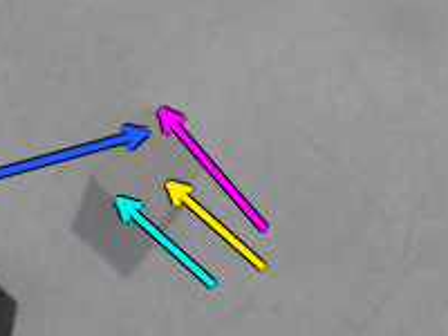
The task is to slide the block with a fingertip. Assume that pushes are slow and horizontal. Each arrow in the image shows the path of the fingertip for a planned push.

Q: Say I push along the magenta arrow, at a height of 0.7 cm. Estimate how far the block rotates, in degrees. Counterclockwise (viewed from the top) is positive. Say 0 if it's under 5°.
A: 56
